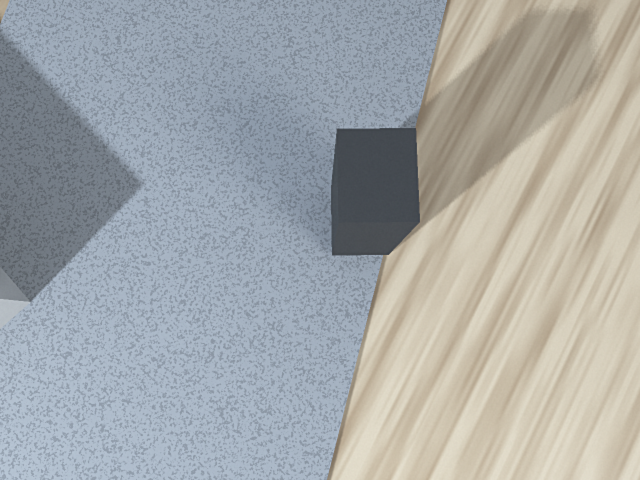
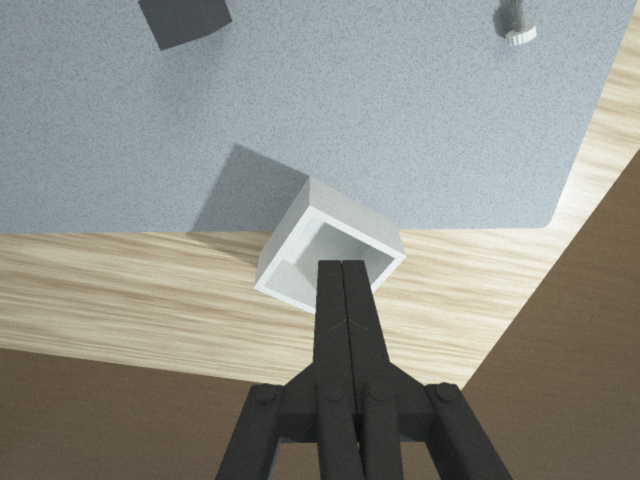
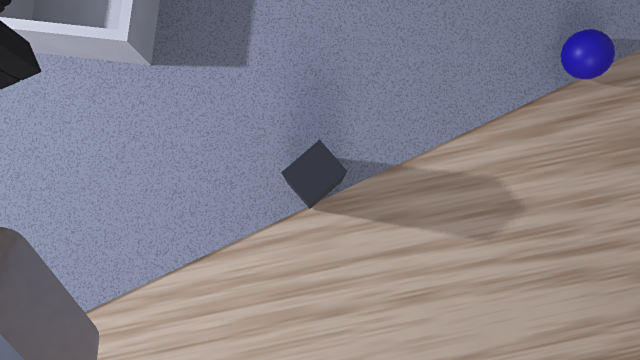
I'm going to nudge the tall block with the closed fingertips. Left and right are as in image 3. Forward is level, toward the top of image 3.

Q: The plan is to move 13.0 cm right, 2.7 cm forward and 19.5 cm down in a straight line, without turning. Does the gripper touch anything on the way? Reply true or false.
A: false
